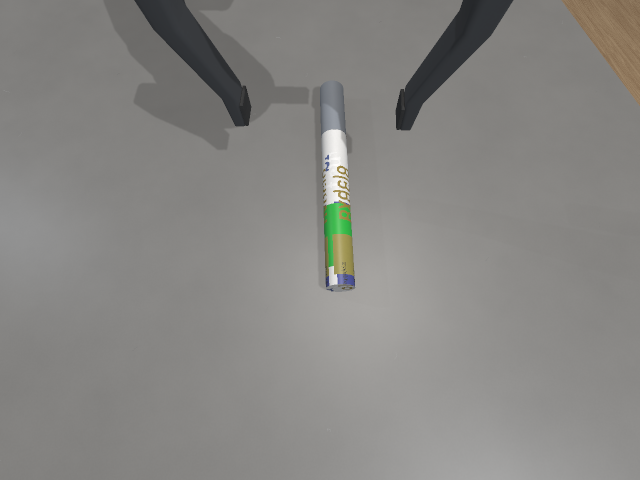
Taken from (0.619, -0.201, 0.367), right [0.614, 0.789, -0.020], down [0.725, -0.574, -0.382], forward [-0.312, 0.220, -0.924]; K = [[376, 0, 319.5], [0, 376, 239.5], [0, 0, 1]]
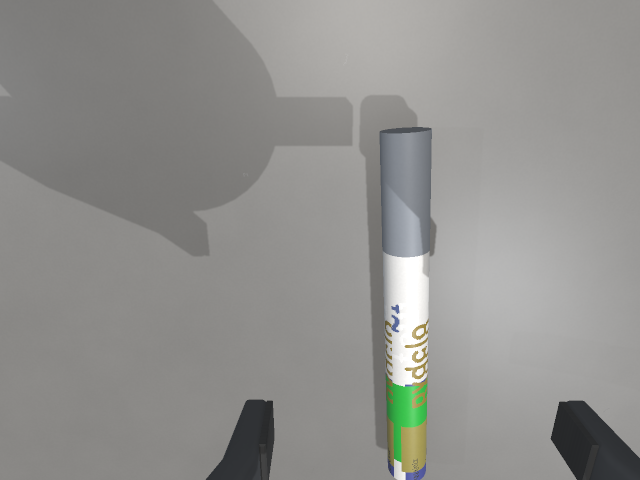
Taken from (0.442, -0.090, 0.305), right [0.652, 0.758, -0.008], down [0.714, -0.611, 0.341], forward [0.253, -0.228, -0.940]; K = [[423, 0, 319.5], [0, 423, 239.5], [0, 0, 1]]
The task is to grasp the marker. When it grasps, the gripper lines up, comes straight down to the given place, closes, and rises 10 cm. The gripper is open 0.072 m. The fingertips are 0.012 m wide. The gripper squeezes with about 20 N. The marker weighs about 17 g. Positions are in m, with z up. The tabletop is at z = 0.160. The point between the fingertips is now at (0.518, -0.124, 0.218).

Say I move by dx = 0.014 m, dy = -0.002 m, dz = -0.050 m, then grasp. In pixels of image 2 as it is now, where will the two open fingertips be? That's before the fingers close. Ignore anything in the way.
(309, 346) and (499, 347)

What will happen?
It's held firmly, and lifts cleanly.

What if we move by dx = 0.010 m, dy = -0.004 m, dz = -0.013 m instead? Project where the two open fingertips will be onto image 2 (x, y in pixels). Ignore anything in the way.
(292, 415) and (537, 416)
